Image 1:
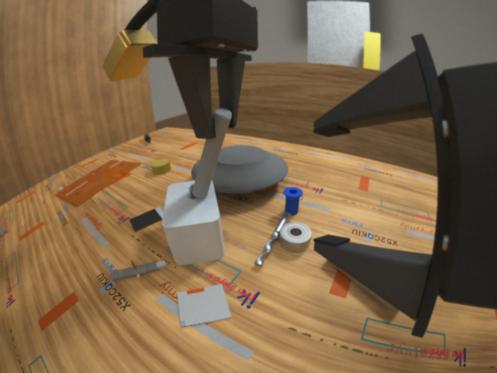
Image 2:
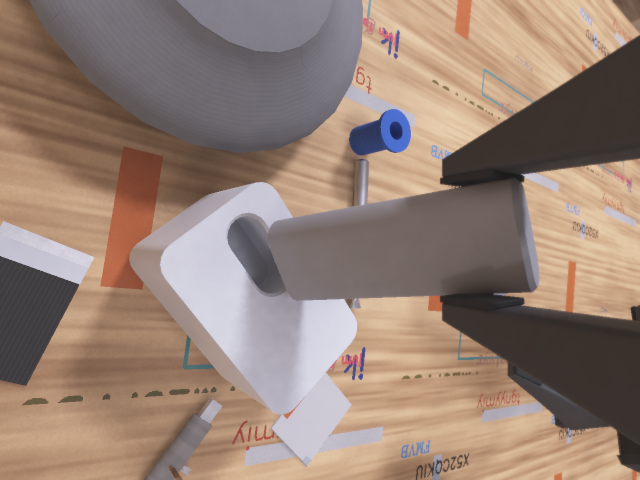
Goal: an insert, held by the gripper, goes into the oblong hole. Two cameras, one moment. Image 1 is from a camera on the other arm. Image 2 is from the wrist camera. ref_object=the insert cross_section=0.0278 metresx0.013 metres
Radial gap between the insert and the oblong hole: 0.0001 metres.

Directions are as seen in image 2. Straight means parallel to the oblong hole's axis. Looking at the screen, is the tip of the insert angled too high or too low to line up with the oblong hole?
Too low

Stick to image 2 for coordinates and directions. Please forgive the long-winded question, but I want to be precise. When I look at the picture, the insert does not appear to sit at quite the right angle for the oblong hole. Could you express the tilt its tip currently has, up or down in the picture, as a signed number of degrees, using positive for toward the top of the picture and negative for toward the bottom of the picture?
-8°

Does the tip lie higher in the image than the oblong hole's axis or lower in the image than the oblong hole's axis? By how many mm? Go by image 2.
1.2 mm lower

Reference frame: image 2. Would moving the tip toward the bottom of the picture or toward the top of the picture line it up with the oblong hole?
up

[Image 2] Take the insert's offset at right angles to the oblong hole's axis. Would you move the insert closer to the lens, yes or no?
Yes

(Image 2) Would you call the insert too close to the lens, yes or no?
No

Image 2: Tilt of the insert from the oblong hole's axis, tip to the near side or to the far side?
near side

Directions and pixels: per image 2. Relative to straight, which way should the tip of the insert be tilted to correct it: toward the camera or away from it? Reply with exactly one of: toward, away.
away

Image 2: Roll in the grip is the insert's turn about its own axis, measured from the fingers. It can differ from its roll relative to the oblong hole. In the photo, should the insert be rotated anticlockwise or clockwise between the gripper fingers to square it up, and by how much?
It should be rotated 25° clockwise between the fingers.

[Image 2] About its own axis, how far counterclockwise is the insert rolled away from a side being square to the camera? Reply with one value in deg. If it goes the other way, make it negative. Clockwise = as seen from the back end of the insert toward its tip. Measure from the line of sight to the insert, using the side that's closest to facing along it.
24

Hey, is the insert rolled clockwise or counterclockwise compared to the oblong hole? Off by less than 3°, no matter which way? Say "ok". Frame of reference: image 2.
clockwise

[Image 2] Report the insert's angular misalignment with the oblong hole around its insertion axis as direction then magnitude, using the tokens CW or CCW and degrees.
CW 10

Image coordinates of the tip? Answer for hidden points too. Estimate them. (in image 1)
(200, 189)

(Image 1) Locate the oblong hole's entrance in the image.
(195, 190)

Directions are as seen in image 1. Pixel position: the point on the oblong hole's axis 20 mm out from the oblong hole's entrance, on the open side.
(192, 170)

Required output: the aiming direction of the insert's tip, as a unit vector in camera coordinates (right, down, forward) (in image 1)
[-0.34, 0.81, 0.48]

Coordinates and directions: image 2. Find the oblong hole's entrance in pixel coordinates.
(261, 255)

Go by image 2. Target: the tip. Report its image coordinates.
(286, 261)

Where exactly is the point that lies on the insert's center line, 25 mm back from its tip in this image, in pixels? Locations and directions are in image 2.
(353, 254)

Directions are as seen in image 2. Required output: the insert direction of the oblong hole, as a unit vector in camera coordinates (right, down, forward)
[-0.58, 0.00, 0.81]

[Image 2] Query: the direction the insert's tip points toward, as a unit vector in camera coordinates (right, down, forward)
[-0.82, 0.11, 0.56]

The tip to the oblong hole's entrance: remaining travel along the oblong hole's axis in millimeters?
3.2 mm

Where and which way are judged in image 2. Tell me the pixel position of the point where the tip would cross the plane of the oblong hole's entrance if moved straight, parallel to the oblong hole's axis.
(281, 260)

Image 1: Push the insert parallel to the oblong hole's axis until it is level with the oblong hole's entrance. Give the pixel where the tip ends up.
(201, 192)

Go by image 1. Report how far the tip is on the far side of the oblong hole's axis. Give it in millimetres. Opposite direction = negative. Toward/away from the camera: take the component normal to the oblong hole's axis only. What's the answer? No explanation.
-6.3

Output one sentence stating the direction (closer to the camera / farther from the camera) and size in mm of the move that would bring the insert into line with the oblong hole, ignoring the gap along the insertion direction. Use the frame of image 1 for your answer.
Move it 6.3 mm farther from the camera.
